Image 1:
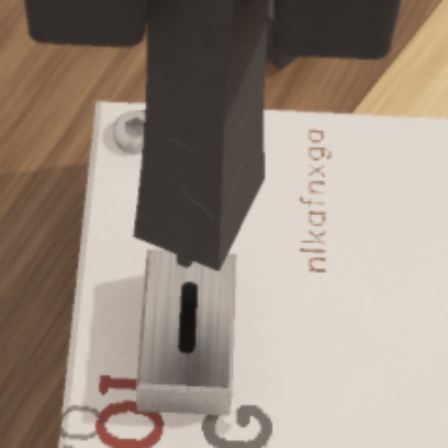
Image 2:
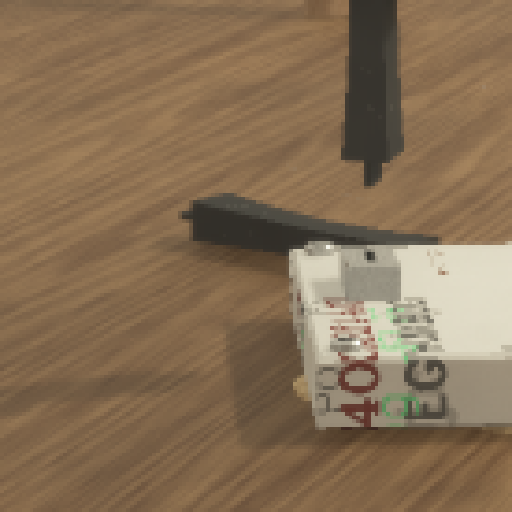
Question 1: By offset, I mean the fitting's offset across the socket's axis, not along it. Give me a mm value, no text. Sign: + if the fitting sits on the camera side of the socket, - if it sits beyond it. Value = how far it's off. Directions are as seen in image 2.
-2.4
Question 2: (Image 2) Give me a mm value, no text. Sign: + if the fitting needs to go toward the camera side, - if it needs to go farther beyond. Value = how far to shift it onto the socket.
2.4
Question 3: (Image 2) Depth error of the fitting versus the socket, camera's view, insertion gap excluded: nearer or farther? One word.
farther
